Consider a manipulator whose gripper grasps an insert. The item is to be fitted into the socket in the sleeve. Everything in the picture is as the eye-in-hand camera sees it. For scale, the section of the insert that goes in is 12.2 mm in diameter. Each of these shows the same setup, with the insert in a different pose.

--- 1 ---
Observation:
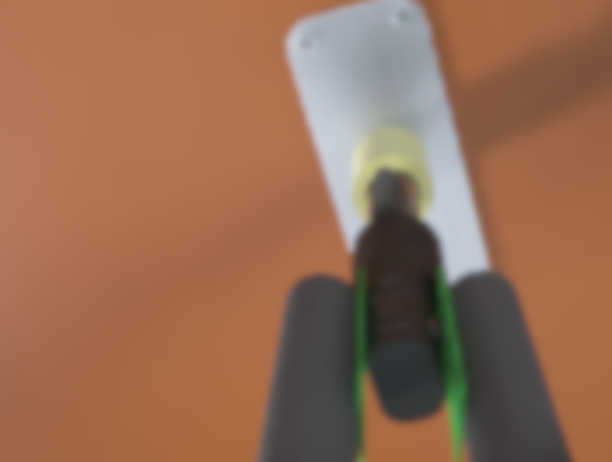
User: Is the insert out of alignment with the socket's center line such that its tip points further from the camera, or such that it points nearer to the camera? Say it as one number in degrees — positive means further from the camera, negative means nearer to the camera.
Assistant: 0
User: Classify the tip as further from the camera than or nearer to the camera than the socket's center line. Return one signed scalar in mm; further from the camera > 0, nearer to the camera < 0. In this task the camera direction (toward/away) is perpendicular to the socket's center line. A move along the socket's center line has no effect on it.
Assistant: 0.3
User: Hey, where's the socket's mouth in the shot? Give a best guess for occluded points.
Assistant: [393, 195]

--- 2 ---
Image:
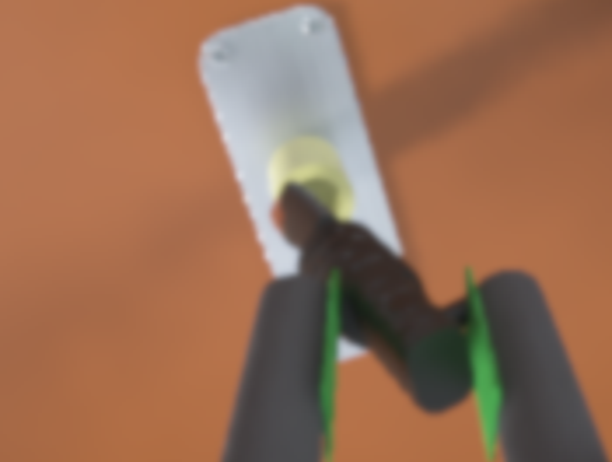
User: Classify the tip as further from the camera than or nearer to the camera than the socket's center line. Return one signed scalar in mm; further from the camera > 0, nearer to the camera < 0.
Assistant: -1.7
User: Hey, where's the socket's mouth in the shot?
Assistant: [315, 202]
